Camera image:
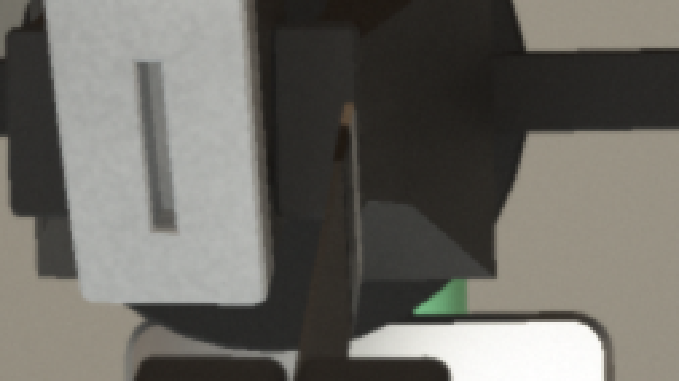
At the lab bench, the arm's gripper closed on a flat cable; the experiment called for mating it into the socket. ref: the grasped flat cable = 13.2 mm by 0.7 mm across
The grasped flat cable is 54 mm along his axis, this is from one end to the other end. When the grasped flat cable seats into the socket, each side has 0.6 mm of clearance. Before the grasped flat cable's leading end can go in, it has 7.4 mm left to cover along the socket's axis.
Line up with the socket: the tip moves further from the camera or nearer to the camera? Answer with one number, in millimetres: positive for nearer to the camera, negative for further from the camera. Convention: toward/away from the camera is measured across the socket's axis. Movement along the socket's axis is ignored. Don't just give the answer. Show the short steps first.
Tip at (353, 186), socket at (156, 148)
Gap along the axis ≈ 7.4 mm
Pushed straight in, it lands at (360, 146)
Its miss has a component of 65.2 px nearer to the camera
Scale that way ≈ 11.67 px/mm
Offset = 65.2 / 11.67 = 5.6 mm
=> -5.6
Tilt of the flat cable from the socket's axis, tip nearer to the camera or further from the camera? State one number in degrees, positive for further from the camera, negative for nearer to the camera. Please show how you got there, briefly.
Tip at (353, 186)
20 mm back along its center line: (331, 325)
If it were straight, that would be at (331, 325)
The difference has a component of 0.0 px nearer to the camera
At about 14.05 px/mm, that's 0.0 / 14.05 = 0.0 mm
Its rear end leans asin(0.0 / 20) = 0° that way
=> 0
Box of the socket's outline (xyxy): [136, 62, 176, 230]
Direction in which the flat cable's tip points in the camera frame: [0.02, -0.30, 0.95]
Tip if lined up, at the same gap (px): (137, 188)
